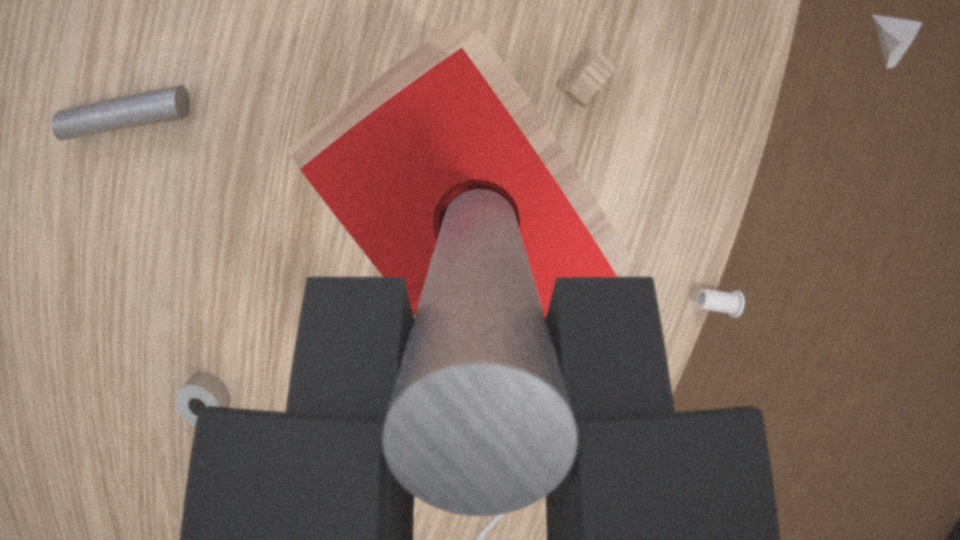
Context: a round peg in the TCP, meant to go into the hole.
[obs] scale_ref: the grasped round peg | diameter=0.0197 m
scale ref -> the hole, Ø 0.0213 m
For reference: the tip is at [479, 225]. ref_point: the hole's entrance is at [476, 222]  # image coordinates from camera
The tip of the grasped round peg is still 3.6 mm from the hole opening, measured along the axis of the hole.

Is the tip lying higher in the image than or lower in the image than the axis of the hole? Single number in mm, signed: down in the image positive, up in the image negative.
-0.2

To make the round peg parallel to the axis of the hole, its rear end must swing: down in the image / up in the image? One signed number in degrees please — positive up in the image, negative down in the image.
1

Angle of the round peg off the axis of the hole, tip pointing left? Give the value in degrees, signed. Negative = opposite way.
-3

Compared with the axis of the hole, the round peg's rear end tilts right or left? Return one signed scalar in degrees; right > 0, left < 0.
-3
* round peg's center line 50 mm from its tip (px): [479, 288]
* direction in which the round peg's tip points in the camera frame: [0.00, -0.31, 0.95]
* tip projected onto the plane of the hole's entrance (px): [479, 222]
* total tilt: 3°
